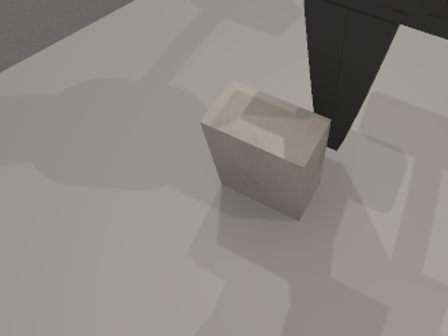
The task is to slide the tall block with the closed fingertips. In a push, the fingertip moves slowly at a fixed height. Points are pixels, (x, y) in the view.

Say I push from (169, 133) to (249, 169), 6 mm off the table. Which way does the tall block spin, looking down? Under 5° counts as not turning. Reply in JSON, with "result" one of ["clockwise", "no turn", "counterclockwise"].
{"result": "no turn"}
